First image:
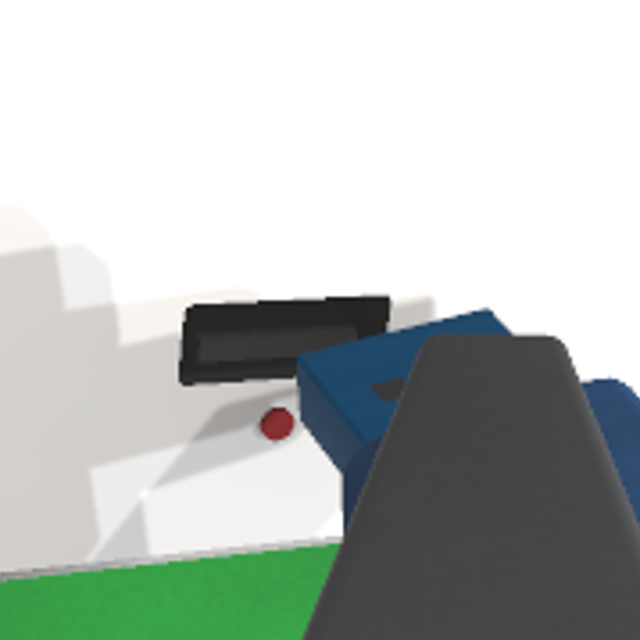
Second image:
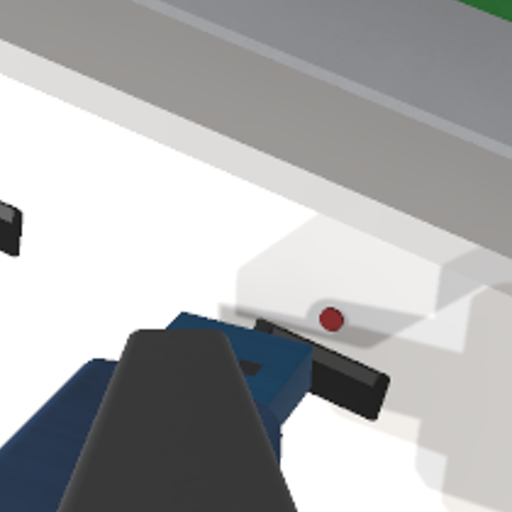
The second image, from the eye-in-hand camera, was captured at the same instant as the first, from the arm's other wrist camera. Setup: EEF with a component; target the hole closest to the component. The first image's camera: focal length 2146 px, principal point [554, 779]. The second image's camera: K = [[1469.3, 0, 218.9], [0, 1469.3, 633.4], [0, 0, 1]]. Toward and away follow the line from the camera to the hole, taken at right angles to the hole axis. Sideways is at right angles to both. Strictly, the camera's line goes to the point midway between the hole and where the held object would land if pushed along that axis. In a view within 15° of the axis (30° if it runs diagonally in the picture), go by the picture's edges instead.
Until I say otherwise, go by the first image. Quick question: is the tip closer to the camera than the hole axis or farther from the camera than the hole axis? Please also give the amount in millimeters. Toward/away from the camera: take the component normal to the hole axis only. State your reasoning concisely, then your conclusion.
The first image: tip at [394, 363], hole at [286, 339]
The second image: tip at [246, 349], hole at [316, 369]
Let g be the gap along the axis, d the offset away from the first image's camera, and s the offset to the right in the first image
s ≈ 3.9 mm
In the first image it looks 4.8 mm out along the axis: 0.59 g + 0.8 d - 0.02 s = 4.8
In the second image it looks 2.3 mm out along the axis: 0.61 g - 0.41 d + 0.68 s = 2.3
Solving: g = 2.4 mm, d = 4.4 mm
=> Farther, 4.4 mm

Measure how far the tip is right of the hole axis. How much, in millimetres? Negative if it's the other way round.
3.9

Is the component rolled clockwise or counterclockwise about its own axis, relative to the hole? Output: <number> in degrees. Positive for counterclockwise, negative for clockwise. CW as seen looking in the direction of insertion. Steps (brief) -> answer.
Across its tip, its midline runs from [296, 388] to [489, 339]
Matched to the hole, that would run from [296, 370] to [487, 356]
So it's rolled about 11° counterclockwise
=> 11

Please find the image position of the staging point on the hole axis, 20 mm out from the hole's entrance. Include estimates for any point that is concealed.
[438, 530]

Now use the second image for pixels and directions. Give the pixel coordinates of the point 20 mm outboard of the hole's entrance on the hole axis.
[215, 500]

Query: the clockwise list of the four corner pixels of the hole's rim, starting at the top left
[257, 315], [392, 376], [375, 423], [244, 363]

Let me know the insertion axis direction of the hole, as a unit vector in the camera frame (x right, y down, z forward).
[0.42, -0.61, 0.67]

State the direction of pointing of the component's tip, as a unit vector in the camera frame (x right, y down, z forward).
[0.42, -0.61, 0.67]

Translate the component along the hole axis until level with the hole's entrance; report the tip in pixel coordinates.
[257, 336]

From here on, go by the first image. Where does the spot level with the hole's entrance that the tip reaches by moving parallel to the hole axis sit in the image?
[377, 343]
